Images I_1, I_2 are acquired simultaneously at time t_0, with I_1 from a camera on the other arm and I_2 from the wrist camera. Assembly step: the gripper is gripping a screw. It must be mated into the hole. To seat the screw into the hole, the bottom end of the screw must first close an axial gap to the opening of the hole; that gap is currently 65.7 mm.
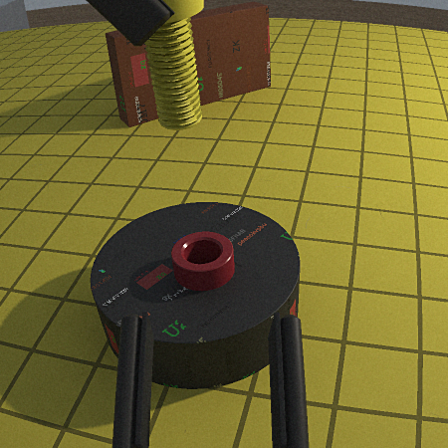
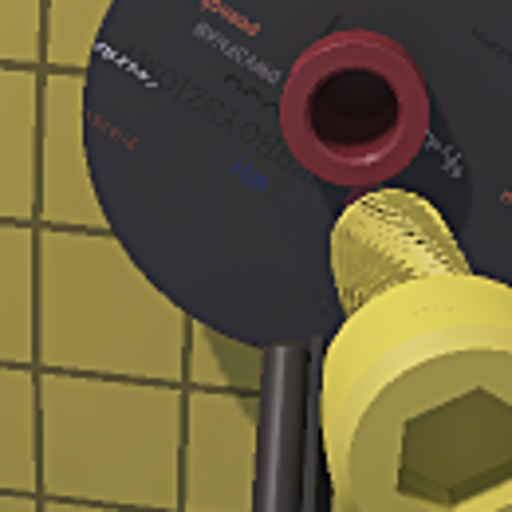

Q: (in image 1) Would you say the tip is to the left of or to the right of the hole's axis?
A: Left
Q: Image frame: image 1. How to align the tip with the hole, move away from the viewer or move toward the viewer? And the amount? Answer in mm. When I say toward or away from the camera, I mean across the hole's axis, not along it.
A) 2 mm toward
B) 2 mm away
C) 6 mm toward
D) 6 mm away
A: D
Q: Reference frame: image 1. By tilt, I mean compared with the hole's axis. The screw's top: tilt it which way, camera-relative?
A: Away from the camera.
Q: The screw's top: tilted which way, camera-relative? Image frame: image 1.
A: Toward the camera.
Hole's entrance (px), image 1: (202, 250)
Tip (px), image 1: (180, 119)
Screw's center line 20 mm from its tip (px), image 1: (173, 69)
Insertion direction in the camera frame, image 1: [0.07, 0.75, 0.66]
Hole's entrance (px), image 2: (354, 115)
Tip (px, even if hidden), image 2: (389, 245)
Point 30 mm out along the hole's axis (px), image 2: (350, 162)
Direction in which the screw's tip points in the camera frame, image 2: [-0.19, -0.33, 0.92]
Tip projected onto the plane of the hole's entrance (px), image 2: (387, 119)
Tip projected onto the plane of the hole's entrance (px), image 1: (197, 259)
